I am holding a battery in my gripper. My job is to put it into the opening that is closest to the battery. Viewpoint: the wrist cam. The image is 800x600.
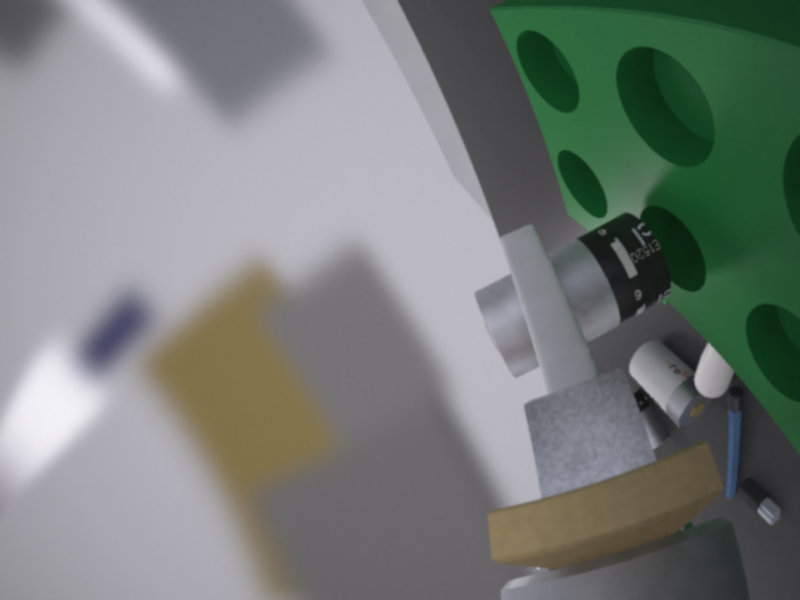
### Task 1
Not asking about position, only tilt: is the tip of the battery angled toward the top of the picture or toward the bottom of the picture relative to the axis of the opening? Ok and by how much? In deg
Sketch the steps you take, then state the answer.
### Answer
Tip at (645, 255)
50 mm back along its center line: (523, 320)
If it were straight, that would be at (532, 335)
The difference has a component of 17.0 px toward the top of the picture
At about 2.95 px/mm, that's 17.0 / 2.95 = 5.8 mm
Its tail end leans asin(5.8 / 50) = 7° that way, so its tip points toward the bottom of the picture
=> 7 degrees down
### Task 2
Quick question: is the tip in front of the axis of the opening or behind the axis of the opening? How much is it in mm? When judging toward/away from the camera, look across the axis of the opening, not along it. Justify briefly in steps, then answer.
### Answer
Tip at (645, 255), opening at (671, 249)
Gap along the axis ≈ 8.6 mm
Pushed straight in, it lands at (661, 242)
Its miss has a component of 4.1 px away from the viewer
Scale that way ≈ 1.32 px/mm
Offset = 4.1 / 1.32 = 3.1 mm
=> 3.1 mm behind
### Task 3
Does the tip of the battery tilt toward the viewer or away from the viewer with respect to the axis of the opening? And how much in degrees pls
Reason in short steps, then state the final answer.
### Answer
If it were straight, the battery would be seen about 64° from end-on
It's seen about 69° from end-on
Its tail end leans 69 - 64 = 5° away from the viewer, so its tip points toward the viewer
=> 5 degrees toward
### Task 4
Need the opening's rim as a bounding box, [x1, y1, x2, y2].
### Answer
[639, 205, 706, 291]
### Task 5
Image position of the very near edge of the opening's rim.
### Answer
(692, 234)
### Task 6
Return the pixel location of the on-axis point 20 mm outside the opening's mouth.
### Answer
(631, 280)
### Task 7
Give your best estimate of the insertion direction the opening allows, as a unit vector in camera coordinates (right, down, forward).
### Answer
[0.83, -0.54, -0.15]
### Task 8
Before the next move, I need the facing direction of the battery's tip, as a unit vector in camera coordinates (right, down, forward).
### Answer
[0.85, -0.45, -0.27]
